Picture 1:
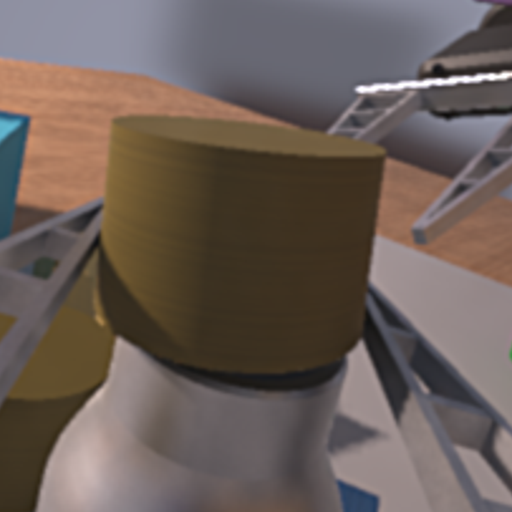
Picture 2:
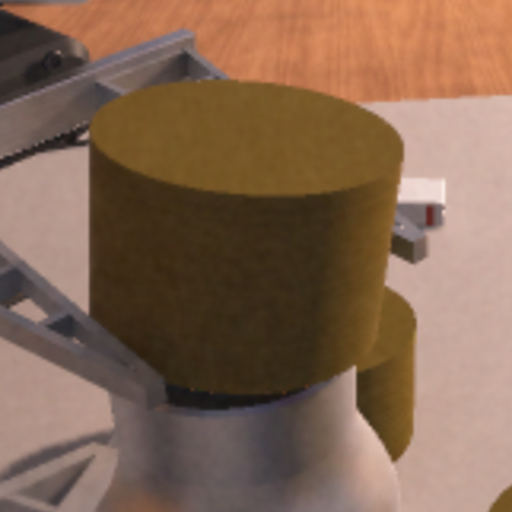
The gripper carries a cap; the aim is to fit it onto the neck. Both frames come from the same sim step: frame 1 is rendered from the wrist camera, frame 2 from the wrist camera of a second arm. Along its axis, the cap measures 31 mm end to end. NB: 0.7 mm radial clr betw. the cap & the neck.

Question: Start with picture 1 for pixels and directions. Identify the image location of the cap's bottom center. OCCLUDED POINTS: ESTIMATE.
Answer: (228, 308)
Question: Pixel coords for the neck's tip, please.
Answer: (237, 324)
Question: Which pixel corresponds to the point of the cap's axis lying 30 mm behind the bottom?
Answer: (247, 141)
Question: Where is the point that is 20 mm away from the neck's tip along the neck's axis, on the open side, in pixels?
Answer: (262, 220)
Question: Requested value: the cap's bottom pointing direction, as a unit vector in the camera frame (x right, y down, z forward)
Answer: [-0.11, 0.99, 0.09]
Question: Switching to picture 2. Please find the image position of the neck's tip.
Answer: (228, 337)
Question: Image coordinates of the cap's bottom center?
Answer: (233, 312)
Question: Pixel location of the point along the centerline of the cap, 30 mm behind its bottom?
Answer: (247, 139)
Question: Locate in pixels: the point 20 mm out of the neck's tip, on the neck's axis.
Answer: (218, 226)
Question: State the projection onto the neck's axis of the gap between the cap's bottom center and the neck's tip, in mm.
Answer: 3.2 mm
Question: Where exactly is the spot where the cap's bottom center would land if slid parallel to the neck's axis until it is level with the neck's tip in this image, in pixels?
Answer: (235, 328)
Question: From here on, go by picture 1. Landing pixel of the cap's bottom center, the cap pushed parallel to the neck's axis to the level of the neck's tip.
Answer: (224, 324)
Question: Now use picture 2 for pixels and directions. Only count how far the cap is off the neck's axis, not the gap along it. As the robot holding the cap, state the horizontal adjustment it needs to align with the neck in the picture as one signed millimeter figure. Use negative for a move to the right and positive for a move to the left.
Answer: +1.3 mm
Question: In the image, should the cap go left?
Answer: Yes
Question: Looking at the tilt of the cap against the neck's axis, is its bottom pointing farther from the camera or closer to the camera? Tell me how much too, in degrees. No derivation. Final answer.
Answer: Closer, 0.1°
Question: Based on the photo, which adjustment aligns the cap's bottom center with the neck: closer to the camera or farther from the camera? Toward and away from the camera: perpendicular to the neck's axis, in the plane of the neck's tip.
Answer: Closer
